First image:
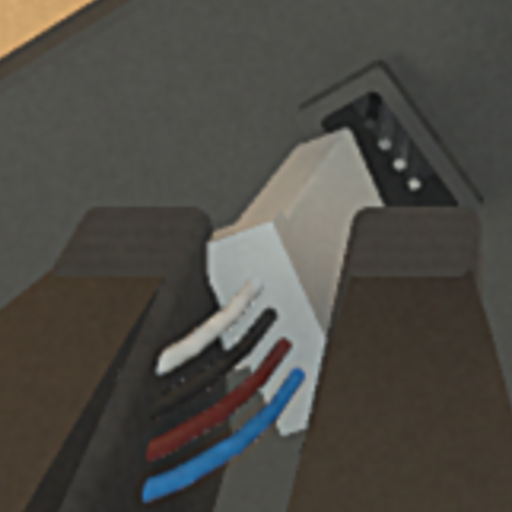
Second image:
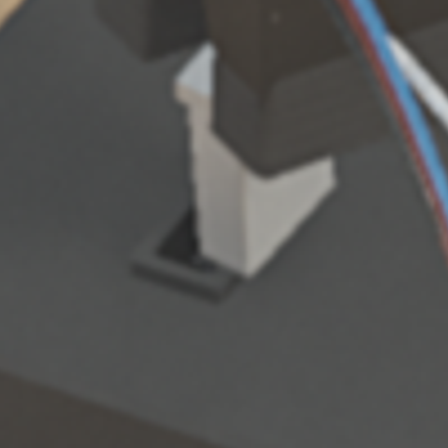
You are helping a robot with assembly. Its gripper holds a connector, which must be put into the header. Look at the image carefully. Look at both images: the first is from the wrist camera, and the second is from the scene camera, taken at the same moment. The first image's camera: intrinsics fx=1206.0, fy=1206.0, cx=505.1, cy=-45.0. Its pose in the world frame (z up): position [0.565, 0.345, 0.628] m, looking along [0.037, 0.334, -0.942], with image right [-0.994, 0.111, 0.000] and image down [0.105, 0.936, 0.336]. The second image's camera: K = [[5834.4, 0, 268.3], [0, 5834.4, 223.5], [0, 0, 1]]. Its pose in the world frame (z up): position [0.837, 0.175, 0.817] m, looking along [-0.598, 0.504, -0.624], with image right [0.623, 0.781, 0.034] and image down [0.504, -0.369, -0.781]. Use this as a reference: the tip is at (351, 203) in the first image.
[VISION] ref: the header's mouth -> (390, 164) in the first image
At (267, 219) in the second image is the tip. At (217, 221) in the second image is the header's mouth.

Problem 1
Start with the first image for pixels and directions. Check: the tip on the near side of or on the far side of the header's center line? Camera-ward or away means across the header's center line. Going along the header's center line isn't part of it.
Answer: far side
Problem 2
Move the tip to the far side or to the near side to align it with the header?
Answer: near side
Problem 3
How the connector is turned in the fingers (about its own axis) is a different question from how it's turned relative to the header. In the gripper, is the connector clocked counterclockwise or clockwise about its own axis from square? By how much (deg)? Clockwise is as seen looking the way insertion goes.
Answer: counterclockwise, 22 degrees
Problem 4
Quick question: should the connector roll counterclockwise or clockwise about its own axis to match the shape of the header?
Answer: counterclockwise
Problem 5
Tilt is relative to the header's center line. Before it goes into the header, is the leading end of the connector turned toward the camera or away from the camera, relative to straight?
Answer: away
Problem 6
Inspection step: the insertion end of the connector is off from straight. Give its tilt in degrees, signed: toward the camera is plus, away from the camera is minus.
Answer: -8°
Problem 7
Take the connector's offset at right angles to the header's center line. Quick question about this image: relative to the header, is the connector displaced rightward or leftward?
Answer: It's displaced leftward.
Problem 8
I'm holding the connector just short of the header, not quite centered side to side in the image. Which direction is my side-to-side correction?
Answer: Rightward.
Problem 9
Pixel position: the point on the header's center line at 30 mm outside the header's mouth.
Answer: (337, 461)
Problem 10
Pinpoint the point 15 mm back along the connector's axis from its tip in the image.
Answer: (296, 297)
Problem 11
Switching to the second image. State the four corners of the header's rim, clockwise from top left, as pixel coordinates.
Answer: (220, 168), (282, 188), (213, 275), (150, 255)
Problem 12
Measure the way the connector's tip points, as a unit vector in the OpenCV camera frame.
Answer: [0.04, 0.66, 0.75]
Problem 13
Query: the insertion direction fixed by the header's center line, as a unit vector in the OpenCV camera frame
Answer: [-0.03, 0.78, 0.62]
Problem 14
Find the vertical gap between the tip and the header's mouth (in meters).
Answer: 0.0012 m
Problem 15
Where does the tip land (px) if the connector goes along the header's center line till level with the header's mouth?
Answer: (267, 231)
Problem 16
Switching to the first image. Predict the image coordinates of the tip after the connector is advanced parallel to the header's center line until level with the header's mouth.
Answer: (353, 194)
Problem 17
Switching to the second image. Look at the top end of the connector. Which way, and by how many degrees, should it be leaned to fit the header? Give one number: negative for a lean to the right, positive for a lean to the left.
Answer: -4°
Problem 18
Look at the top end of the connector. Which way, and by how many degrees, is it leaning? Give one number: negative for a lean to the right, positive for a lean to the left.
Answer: +4°
